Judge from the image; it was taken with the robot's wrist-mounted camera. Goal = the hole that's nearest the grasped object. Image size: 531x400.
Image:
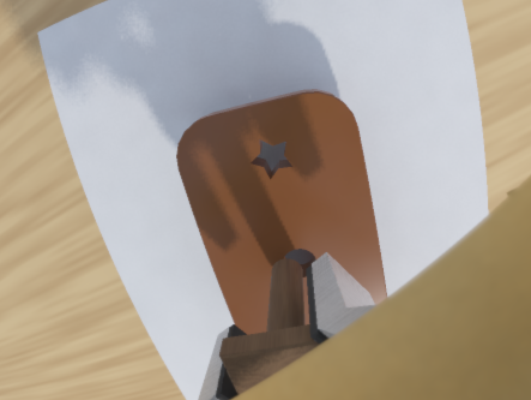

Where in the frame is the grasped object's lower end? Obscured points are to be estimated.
[287, 270]

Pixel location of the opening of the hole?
[299, 263]

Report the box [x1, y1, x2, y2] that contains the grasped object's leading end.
[274, 259, 300, 281]

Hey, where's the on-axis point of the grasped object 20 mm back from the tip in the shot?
[286, 314]

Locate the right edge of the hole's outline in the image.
[316, 263]

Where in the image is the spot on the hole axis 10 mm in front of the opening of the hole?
[300, 283]

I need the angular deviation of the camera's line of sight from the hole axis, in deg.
30°

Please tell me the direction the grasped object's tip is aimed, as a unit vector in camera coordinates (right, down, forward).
[0.00, -0.30, 0.95]

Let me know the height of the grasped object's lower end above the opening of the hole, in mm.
2 mm

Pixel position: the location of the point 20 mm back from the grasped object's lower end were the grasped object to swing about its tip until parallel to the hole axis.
[286, 314]

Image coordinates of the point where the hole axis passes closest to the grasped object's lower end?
[299, 268]

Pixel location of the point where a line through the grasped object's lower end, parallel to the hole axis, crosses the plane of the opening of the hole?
[287, 266]

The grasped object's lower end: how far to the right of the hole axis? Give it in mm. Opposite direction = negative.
-4

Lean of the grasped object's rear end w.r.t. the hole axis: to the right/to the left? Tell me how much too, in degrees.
0°
